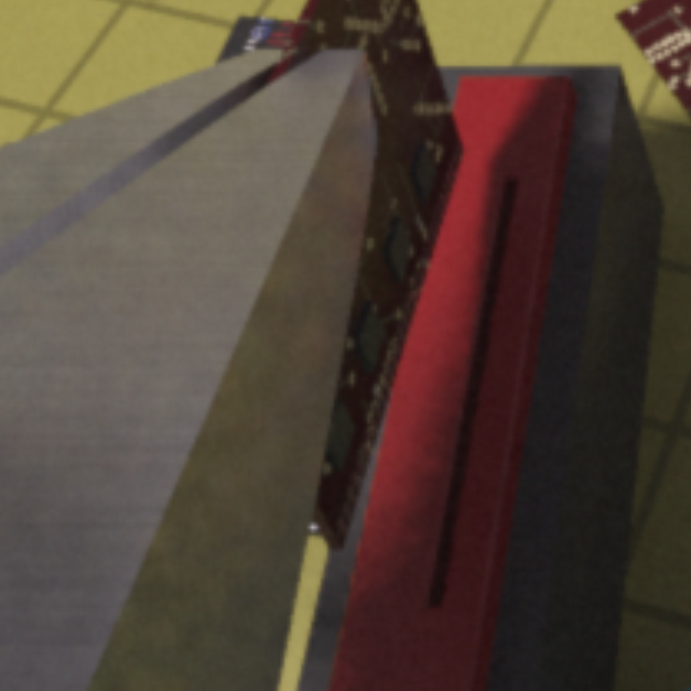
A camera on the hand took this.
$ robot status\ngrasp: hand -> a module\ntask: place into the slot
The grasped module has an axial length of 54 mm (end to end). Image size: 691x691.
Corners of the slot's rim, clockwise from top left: (503, 183), (515, 183), (441, 599), (426, 599)
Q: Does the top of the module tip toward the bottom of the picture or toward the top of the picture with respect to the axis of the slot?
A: Up
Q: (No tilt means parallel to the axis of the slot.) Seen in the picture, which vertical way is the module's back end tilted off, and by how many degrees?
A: Up, 11.5°
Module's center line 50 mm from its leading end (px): (300, 67)
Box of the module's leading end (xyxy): [332, 157, 463, 541]
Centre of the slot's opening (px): (475, 372)
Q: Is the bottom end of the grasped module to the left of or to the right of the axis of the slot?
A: Left
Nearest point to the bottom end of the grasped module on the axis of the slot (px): (444, 327)
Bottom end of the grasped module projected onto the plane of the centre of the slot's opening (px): (438, 371)
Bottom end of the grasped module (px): (406, 326)
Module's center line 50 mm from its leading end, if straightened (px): (268, 137)
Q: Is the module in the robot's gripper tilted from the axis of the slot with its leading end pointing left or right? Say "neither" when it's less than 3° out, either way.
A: neither
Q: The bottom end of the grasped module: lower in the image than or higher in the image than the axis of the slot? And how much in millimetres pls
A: Higher, 0.2 mm
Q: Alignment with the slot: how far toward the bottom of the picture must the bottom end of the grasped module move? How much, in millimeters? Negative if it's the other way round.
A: 0.2
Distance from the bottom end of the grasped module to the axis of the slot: 5.5 mm
